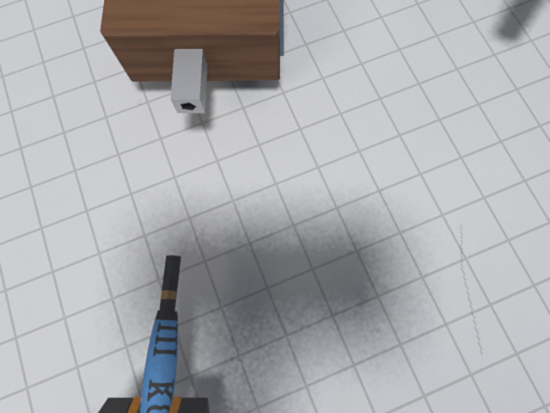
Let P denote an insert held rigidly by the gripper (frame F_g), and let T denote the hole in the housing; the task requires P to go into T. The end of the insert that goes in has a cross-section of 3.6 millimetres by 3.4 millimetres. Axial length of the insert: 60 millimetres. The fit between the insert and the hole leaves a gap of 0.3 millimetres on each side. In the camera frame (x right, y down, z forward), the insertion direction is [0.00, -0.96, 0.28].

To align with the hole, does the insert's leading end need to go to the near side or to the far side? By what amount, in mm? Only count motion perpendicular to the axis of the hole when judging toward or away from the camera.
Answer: far side, 2.7 mm
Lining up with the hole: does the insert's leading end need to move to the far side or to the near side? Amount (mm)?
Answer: far side, 2.7 mm
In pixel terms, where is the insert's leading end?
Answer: (174, 256)
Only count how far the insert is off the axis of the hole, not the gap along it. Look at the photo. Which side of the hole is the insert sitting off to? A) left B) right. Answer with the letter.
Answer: A
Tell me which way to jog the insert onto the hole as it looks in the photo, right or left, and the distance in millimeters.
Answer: Right, 1.0 millimeters
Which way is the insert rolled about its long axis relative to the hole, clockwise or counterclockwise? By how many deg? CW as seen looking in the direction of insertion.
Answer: Unclear from this view: somewhere between 1 degree counterclockwise and 31 degrees counterclockwise. I'd look again from closer, or from another side.
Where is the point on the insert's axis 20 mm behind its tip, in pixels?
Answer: (163, 345)
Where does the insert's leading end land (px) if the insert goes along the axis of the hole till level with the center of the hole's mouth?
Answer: (184, 101)
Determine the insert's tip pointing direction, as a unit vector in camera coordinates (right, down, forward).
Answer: [0.04, -0.95, 0.30]
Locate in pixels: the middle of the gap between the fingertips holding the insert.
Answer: (160, 409)
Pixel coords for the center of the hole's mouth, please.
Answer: (188, 106)
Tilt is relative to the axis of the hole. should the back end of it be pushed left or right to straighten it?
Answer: right
